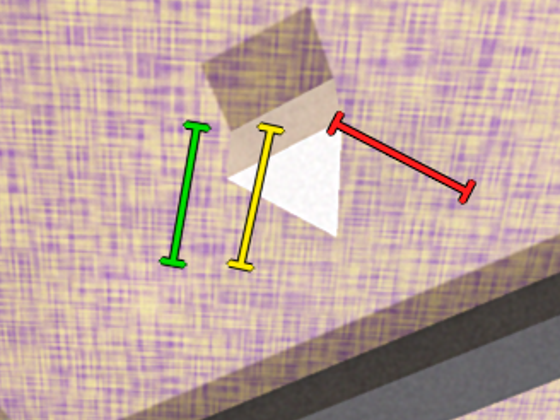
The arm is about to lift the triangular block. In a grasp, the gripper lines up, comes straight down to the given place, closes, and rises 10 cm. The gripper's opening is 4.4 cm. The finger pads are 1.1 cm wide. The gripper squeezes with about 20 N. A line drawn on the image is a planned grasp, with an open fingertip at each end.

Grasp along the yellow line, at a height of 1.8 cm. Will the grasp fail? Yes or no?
Yes
